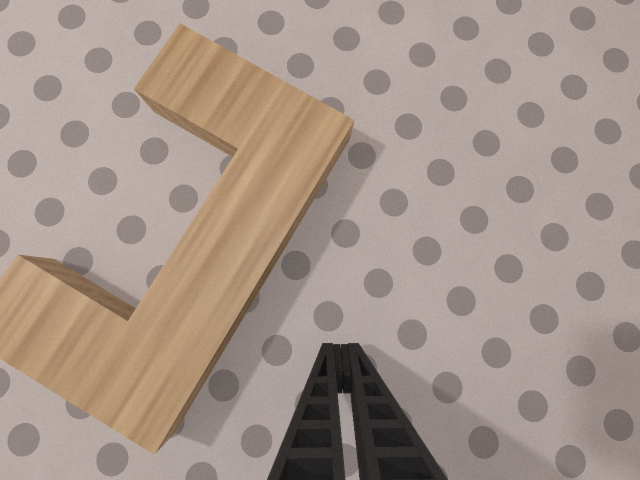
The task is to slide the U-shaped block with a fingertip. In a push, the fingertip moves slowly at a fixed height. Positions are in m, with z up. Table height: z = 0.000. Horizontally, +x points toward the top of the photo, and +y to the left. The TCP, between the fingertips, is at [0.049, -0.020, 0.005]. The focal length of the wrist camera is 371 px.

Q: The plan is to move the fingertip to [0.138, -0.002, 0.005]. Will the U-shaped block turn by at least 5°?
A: Yes.

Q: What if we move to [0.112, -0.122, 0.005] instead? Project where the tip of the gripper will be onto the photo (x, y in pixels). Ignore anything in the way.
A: [610, 180]

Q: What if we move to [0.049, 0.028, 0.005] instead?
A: [200, 353]
